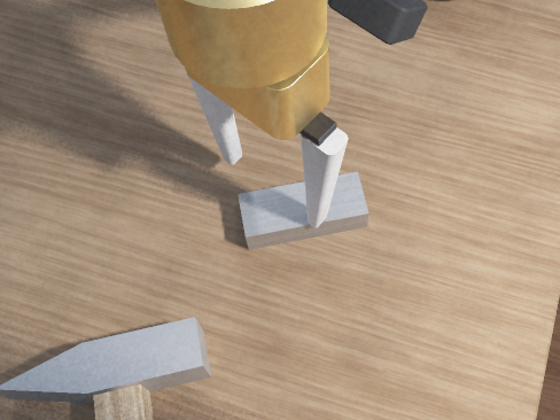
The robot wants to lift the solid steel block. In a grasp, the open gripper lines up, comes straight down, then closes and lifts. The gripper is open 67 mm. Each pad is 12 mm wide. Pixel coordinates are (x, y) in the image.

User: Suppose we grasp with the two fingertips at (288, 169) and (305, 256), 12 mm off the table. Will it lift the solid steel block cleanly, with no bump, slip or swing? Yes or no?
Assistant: Yes
